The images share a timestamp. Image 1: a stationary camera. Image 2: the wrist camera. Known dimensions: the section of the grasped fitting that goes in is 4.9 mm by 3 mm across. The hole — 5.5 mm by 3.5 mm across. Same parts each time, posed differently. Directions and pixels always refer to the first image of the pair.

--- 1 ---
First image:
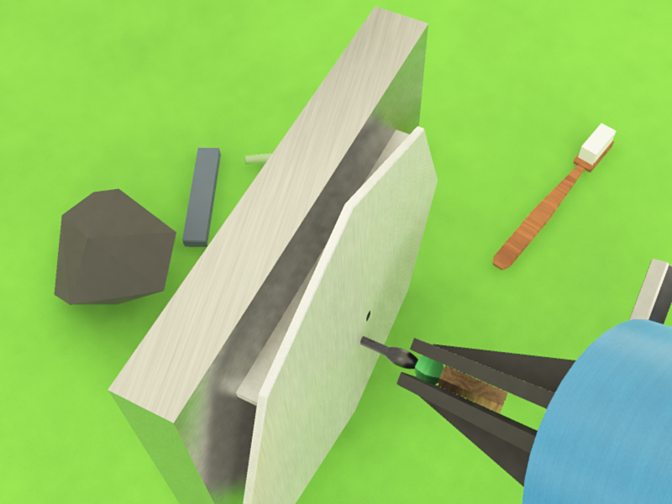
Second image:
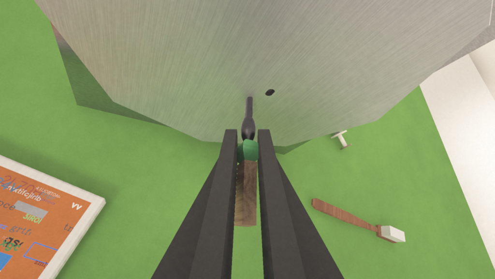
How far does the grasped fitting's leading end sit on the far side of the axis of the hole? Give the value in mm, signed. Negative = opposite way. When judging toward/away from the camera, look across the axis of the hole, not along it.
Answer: 6
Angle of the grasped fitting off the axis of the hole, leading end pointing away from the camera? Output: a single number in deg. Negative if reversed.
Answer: 0.0
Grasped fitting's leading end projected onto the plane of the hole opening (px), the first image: [361, 339]
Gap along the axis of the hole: 0 mm

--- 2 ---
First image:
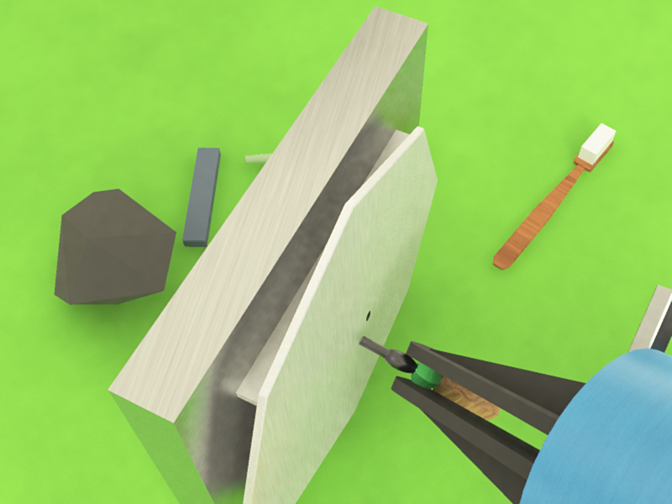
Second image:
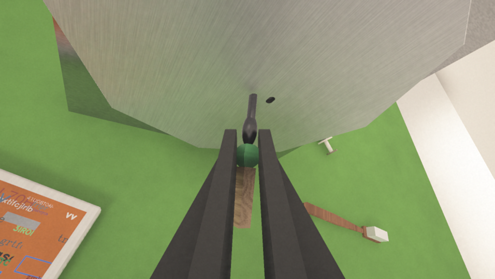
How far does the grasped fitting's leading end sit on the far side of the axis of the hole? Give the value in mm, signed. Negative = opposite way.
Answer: -6
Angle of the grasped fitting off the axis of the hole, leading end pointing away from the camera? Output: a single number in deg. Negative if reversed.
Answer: -19.7
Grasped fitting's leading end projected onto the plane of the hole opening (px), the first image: [355, 337]
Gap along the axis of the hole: 2 mm

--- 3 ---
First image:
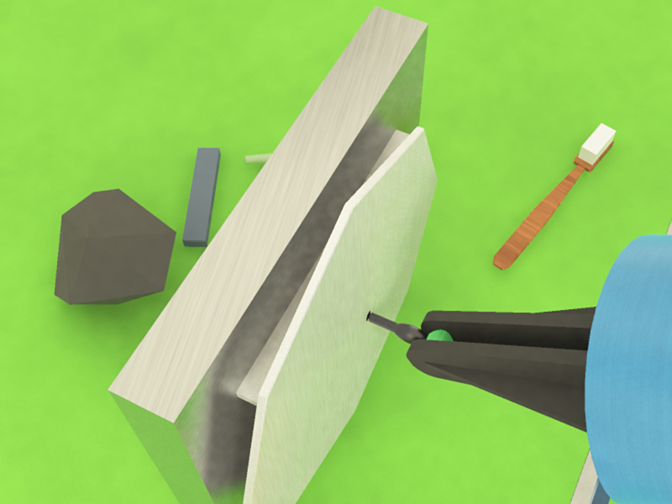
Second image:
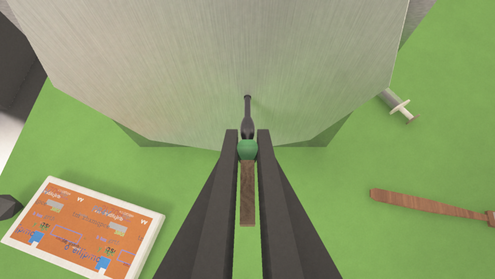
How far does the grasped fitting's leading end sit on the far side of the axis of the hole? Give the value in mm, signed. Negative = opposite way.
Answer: 0
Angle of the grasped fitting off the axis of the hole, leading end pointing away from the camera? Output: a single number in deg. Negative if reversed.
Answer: 0.0
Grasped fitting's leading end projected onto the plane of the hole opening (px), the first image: [368, 315]
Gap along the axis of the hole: 1 mm

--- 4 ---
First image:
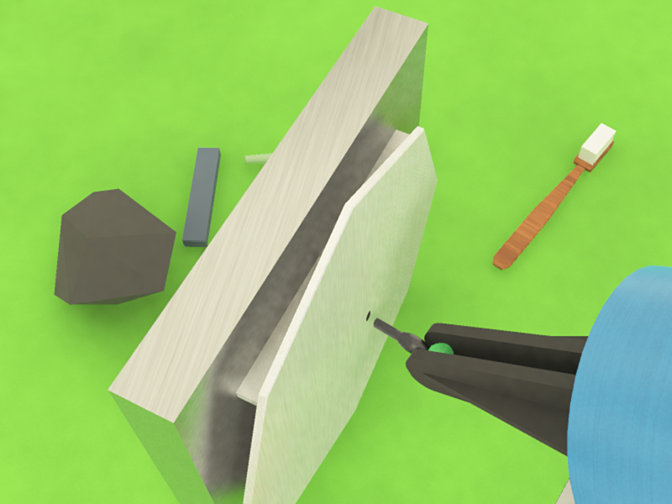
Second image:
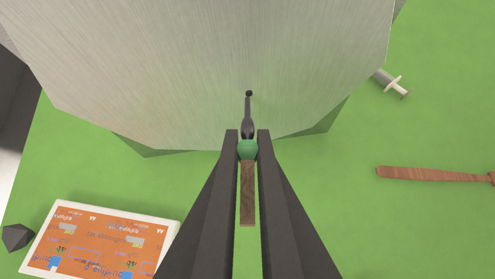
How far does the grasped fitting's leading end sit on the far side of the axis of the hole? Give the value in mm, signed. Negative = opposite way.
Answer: -1
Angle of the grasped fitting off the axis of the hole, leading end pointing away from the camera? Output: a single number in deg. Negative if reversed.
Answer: 3.8
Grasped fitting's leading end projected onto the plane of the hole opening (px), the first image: [366, 318]
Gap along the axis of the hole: 4 mm
